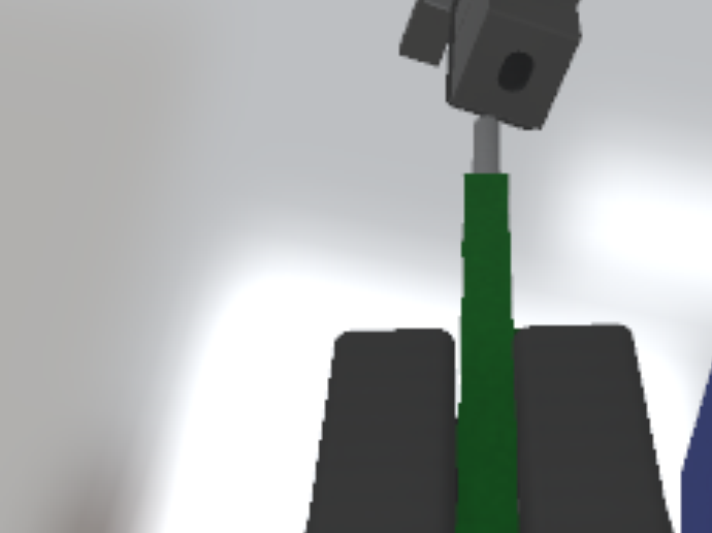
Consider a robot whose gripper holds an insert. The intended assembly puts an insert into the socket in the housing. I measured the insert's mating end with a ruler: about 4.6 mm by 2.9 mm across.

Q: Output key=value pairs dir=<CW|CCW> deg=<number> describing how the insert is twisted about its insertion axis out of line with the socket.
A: dir=CCW deg=21

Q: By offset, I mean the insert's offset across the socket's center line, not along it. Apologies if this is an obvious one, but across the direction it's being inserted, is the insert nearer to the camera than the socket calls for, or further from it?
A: further

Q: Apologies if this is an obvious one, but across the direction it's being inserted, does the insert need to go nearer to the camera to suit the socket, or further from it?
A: nearer

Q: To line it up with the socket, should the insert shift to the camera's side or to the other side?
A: the camera's side

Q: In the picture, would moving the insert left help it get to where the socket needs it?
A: No
